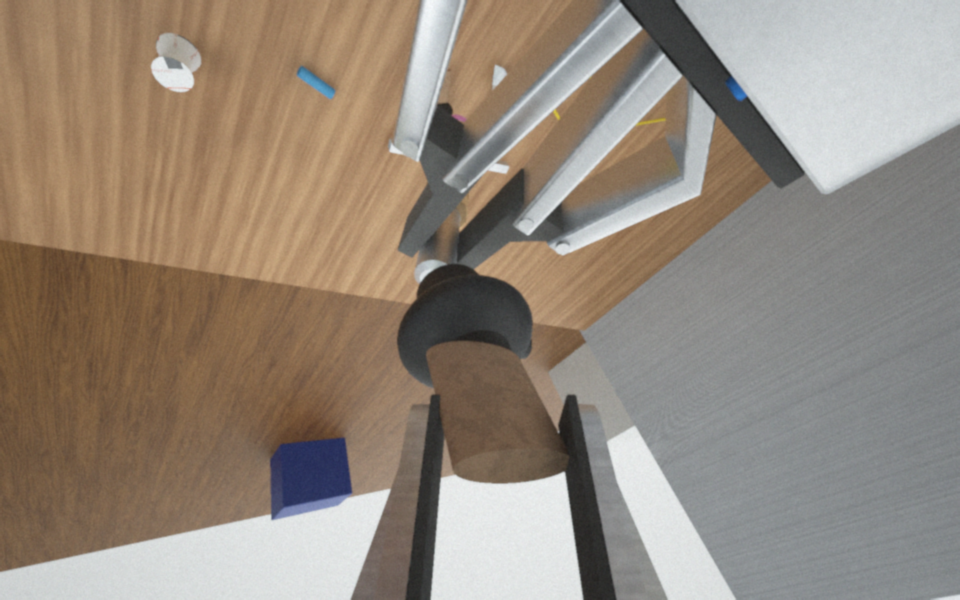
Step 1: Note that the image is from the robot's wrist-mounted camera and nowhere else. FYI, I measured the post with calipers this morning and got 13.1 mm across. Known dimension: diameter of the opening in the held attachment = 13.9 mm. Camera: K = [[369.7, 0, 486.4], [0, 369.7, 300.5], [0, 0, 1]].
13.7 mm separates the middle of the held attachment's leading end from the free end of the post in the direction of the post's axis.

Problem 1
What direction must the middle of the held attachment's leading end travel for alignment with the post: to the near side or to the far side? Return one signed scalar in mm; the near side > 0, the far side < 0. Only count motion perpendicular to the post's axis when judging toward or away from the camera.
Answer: -8

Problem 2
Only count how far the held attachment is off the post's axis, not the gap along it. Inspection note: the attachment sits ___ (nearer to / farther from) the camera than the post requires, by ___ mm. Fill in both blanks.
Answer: Nearer to, 8 mm

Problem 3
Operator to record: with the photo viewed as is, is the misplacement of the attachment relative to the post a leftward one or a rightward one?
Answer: Rightward

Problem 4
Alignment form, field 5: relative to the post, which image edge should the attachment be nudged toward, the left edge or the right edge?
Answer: Left edge

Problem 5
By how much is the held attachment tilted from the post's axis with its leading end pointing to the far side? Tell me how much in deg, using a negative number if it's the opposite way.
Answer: +13

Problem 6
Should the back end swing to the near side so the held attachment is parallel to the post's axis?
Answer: no

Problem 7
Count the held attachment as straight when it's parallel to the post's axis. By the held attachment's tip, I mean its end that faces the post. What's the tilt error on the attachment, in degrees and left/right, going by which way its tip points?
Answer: 14° left
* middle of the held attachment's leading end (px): [450, 293]
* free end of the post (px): [434, 280]
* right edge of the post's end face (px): [448, 282]
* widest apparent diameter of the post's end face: 29 px
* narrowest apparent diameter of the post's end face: 21 px
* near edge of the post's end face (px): [435, 269]
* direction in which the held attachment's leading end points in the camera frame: [-0.28, -0.55, 0.79]
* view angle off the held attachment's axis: 35°
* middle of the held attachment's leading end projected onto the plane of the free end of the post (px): [453, 262]
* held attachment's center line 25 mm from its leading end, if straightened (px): [443, 368]
